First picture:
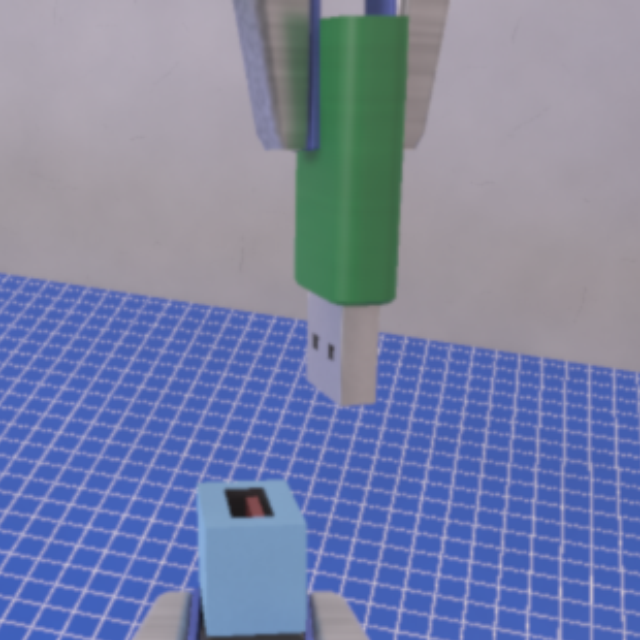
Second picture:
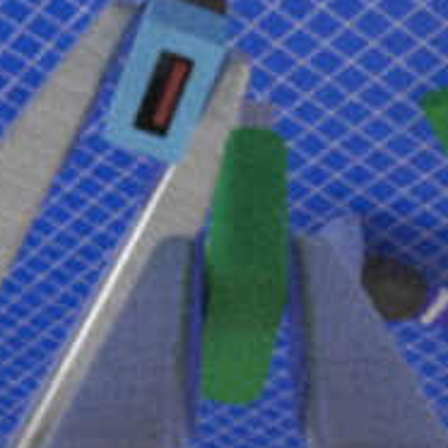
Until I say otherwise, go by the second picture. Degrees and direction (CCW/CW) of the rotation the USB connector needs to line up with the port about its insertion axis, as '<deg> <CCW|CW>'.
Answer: 11 CW
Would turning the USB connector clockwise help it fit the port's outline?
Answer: Yes.
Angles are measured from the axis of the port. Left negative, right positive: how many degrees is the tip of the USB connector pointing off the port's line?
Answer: 2°
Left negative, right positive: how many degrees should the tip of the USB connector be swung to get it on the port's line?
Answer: -2°
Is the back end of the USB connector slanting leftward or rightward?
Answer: It slants leftward.
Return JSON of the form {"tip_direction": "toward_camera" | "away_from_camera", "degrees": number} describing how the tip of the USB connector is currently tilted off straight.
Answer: {"tip_direction": "toward_camera", "degrees": 5}
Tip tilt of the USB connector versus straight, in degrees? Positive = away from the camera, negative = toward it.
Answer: -5°
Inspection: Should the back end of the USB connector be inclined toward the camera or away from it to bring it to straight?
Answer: The back end should be inclined 5° toward the camera.
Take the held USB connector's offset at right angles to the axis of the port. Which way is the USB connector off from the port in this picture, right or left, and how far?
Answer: Right, 11.8 mm
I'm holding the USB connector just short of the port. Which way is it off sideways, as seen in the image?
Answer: Right.
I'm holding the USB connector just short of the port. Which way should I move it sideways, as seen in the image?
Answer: Left.
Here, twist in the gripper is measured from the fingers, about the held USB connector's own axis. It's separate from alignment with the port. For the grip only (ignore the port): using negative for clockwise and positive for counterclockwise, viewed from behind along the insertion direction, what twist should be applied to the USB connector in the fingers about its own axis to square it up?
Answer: 11°
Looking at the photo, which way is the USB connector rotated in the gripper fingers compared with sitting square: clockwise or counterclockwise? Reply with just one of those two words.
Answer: clockwise
